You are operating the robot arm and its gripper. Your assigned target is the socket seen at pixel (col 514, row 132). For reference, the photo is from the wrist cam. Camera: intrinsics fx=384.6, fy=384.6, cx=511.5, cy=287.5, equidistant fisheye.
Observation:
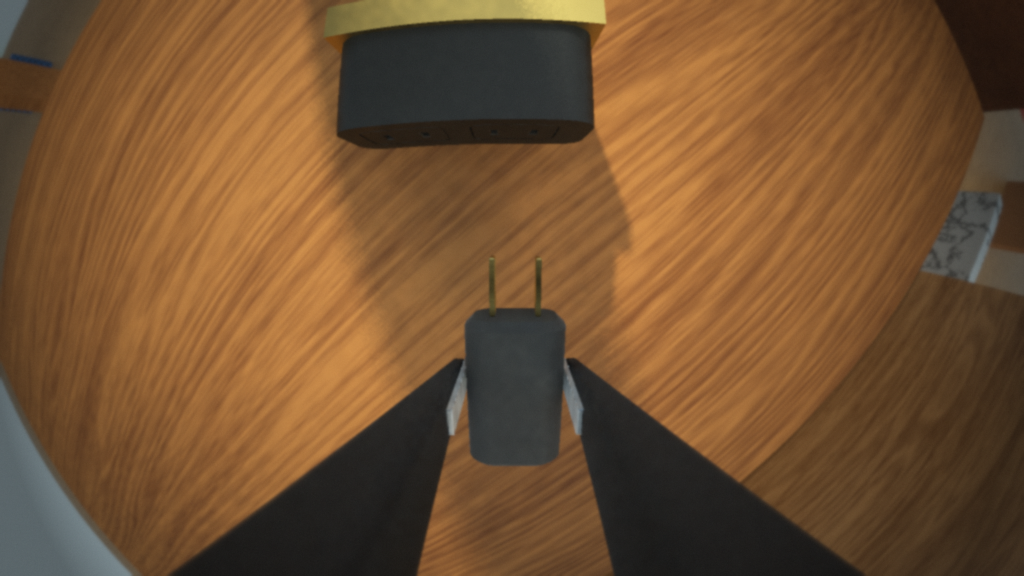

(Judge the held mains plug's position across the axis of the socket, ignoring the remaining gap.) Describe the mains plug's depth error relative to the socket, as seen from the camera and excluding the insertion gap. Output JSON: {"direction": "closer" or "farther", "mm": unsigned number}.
{"direction": "closer", "mm": 17.5}
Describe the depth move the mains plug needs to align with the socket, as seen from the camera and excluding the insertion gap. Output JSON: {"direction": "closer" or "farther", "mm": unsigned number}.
{"direction": "farther", "mm": 17.5}
